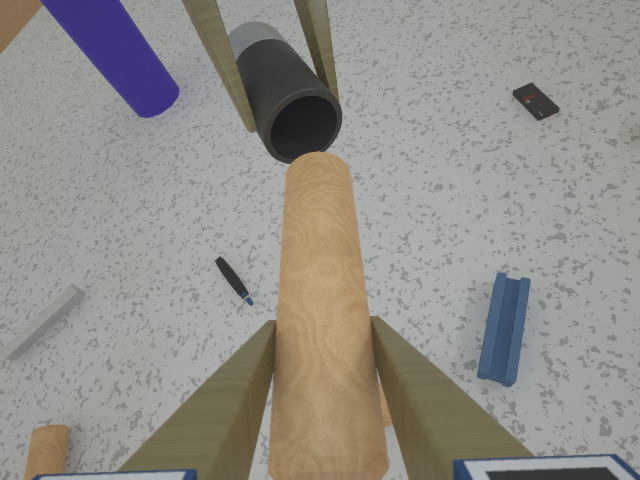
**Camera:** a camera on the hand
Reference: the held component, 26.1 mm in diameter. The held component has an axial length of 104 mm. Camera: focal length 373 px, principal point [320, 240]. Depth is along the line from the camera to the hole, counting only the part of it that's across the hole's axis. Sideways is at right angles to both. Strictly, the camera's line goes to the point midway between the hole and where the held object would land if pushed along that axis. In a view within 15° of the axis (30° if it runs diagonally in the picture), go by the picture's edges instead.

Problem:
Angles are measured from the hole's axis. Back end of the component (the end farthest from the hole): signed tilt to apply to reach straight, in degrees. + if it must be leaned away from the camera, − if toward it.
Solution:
15°
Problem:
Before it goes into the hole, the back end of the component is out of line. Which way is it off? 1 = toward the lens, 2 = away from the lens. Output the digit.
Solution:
1
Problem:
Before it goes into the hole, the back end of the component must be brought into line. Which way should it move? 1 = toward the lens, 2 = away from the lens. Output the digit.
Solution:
2
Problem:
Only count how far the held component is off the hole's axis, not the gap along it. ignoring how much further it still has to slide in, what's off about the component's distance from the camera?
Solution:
it's too far
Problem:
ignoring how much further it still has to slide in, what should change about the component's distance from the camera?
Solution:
make it closer
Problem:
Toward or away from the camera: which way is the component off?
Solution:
Away from the camera
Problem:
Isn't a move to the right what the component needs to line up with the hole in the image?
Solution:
Yes
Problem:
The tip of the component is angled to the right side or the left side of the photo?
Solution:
It is angled to the right side.
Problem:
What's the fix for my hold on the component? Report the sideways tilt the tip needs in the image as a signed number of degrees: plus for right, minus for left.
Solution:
-18°
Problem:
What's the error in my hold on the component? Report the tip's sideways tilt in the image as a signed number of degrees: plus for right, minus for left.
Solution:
18°
